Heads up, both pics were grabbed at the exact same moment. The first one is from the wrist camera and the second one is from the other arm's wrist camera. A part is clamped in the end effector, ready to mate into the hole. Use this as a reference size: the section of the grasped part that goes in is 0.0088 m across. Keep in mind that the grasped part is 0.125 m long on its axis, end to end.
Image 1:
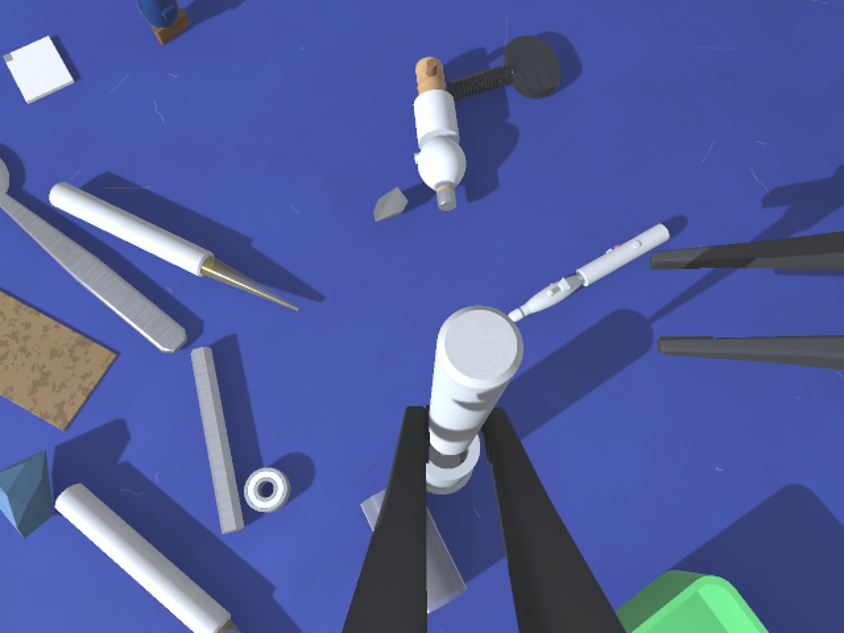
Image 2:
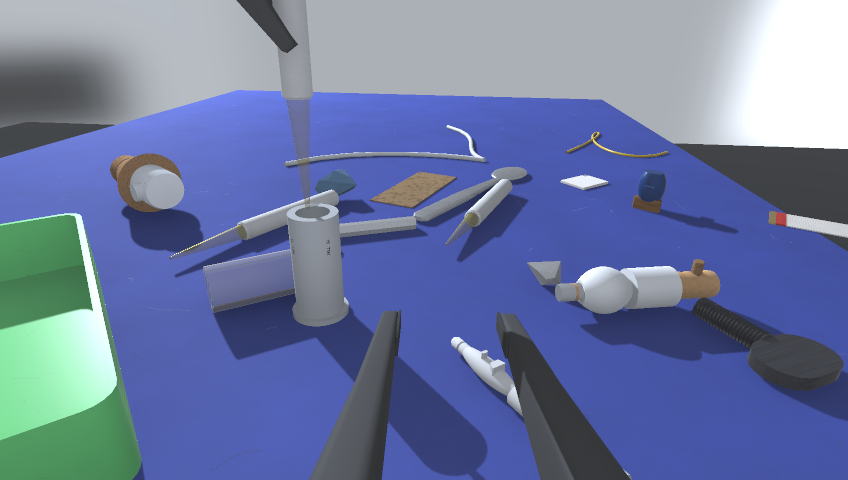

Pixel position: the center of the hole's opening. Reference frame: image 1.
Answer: (447, 446)

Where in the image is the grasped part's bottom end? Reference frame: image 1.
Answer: (443, 453)

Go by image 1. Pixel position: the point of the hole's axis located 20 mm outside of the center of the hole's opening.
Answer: (450, 437)

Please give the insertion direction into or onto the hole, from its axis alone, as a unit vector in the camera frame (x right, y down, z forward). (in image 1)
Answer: [-0.01, 0.32, 0.95]

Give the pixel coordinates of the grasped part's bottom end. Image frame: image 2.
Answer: (307, 208)

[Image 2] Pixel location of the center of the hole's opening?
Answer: (312, 212)

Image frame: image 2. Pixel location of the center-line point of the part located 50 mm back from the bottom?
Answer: (296, 86)

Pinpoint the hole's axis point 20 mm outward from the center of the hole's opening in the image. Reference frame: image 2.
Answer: (308, 166)

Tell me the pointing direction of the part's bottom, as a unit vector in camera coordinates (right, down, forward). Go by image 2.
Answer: [-0.01, 0.91, 0.41]

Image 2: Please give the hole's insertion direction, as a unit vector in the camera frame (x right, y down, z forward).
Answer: [-0.01, 0.91, 0.41]

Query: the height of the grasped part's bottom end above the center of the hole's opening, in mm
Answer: 1.1 mm

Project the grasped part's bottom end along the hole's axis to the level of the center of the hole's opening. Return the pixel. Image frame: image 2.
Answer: (307, 210)

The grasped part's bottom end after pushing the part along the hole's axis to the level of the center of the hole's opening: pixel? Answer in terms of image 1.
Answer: (443, 453)

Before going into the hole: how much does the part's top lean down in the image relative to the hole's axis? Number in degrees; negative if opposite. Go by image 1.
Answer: 0

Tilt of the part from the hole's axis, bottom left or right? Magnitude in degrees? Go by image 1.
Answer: 0°

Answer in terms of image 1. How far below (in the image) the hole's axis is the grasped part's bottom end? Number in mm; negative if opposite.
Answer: 2.3

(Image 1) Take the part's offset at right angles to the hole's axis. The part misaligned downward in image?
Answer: Yes
